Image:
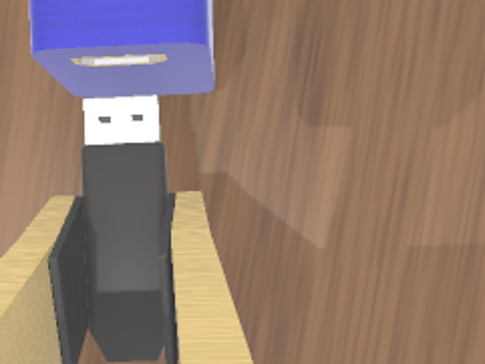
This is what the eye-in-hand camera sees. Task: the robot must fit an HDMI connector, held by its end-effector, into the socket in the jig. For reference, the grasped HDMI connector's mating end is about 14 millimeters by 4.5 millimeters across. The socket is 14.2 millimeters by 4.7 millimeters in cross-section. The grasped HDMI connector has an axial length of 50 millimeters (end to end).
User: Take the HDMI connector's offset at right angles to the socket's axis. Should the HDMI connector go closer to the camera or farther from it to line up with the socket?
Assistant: Closer
